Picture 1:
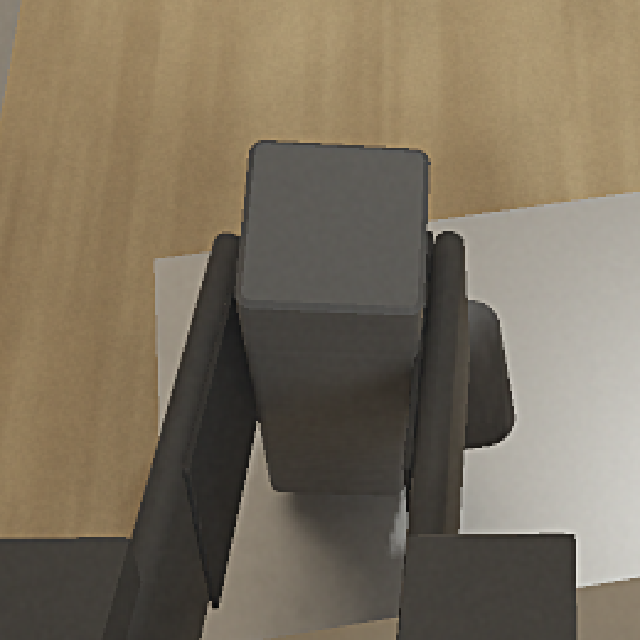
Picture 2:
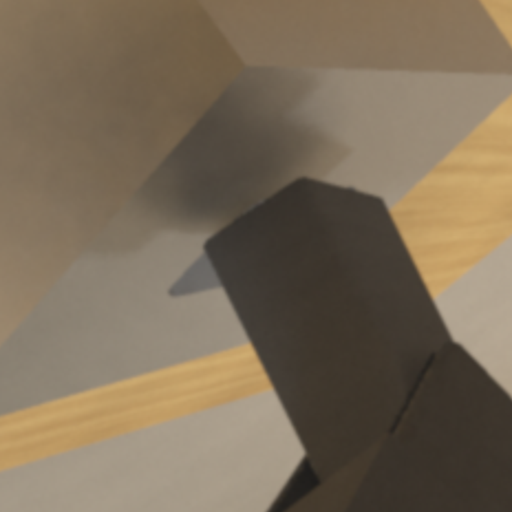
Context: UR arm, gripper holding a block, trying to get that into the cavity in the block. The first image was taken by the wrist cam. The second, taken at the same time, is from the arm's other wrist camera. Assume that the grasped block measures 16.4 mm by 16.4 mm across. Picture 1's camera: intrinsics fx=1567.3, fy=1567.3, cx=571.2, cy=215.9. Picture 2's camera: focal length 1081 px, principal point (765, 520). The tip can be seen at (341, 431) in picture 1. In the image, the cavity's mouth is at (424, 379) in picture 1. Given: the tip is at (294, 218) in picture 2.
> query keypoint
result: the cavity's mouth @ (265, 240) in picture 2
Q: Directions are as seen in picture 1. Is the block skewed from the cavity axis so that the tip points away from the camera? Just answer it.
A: Yes
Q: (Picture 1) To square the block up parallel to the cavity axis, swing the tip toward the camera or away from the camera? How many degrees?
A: Toward, 10.5°
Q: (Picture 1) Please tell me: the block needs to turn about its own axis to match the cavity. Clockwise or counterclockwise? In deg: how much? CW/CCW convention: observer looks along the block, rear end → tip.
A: Counterclockwise, 9.2°
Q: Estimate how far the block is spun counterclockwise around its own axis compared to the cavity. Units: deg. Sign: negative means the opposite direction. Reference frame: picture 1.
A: -9.2
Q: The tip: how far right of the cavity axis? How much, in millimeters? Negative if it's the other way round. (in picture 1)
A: -11.6
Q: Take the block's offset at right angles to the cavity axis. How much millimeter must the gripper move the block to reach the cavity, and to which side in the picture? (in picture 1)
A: 11.6 mm to the right
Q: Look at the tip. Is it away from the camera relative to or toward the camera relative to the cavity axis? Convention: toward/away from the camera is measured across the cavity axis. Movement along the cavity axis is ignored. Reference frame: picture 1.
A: Toward
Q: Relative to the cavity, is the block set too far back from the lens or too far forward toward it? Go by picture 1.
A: Too far forward toward the lens, 6.5 mm.
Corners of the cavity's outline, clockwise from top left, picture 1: (333, 319), (495, 296), (519, 441), (348, 468)
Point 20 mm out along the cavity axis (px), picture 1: (412, 300)
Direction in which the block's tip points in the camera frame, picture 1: [-0.12, 0.42, 0.90]
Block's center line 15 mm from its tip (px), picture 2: (350, 330)
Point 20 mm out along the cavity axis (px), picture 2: (361, 367)
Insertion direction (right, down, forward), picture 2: [-0.57, -0.81, -0.14]
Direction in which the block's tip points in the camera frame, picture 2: [-0.44, -0.90, -0.02]
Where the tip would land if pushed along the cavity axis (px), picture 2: (277, 194)
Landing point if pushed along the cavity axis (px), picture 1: (344, 442)
